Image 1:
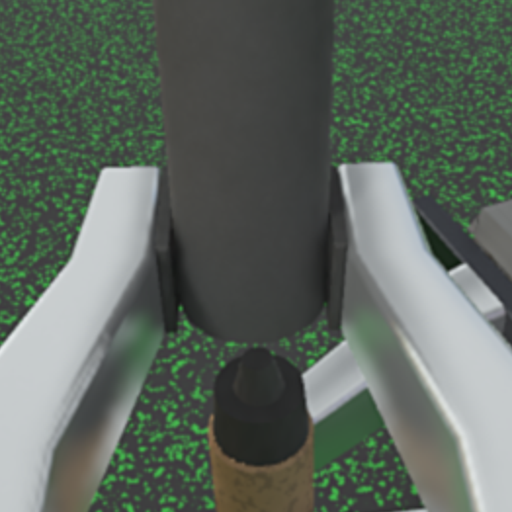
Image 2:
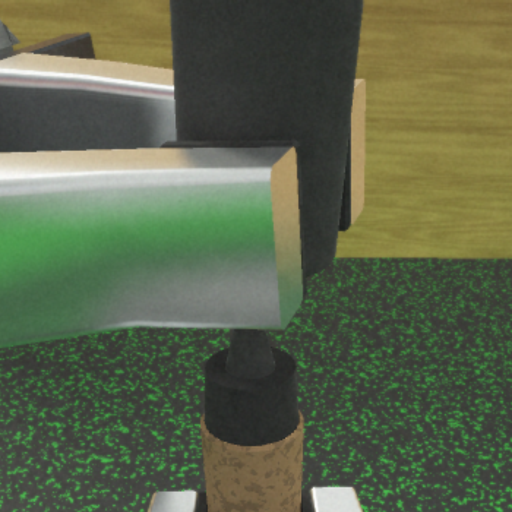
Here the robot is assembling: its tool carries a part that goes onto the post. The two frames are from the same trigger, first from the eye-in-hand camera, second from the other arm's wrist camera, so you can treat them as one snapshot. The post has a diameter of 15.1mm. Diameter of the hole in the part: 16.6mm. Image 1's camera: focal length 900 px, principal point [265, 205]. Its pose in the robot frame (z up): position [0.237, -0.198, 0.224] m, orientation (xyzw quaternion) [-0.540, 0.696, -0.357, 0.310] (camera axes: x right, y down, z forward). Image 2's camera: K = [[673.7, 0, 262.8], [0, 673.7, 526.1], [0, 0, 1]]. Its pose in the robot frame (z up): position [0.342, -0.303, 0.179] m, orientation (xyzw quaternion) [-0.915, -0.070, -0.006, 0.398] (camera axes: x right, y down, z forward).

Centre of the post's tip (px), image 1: [257, 358]
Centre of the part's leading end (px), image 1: [253, 294]
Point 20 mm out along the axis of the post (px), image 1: [252, 253]
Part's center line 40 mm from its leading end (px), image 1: [244, 23]
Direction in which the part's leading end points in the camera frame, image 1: [0.02, 0.82, 0.57]
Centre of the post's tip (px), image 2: [249, 327]
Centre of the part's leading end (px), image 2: [258, 249]
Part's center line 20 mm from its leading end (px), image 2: [264, 69]
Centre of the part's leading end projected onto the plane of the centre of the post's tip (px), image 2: [260, 328]
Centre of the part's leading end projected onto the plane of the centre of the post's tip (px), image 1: [255, 350]

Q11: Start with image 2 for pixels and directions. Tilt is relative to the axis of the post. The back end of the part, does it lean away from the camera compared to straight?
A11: No

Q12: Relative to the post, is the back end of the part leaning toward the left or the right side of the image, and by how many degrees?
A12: Toward the right side, 3 degrees

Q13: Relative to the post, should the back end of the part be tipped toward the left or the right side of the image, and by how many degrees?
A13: Toward the left side, 3 degrees

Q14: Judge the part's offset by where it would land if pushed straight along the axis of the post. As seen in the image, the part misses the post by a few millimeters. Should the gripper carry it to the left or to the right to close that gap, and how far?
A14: To the left, 1.5 mm

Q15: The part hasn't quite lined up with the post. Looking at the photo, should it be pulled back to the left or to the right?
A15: It should be pulled back to the left.

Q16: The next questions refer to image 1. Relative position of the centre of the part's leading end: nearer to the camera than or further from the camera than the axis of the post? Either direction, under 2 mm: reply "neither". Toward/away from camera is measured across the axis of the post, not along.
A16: neither
